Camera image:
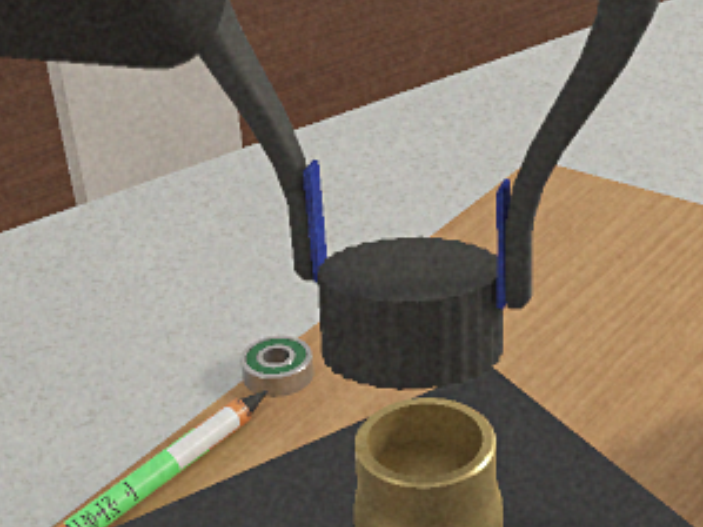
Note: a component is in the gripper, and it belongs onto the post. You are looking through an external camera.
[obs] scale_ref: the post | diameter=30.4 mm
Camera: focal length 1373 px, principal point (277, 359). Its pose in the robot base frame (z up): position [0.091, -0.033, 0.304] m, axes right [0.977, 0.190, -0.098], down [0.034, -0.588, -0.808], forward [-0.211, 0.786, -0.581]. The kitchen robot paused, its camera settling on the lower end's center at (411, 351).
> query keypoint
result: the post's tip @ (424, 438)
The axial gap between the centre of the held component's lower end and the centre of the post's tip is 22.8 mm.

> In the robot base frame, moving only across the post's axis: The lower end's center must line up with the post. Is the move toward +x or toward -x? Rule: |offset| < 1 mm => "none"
+x
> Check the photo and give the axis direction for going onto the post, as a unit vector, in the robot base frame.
[0.00, 0.00, -1.00]
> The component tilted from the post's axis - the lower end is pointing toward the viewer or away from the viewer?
toward
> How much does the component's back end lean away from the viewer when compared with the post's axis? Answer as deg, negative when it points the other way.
12
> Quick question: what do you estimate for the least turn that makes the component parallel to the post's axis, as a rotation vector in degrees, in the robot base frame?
[12, 0, 0]
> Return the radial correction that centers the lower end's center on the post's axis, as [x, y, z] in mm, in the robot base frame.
[2.0, -0.7, 0.0]
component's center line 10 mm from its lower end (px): (410, 306)
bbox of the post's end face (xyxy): [357, 397, 492, 483]
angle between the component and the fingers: 12 deg
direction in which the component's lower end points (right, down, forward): [0.06, 0.91, 0.41]
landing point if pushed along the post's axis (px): (415, 436)
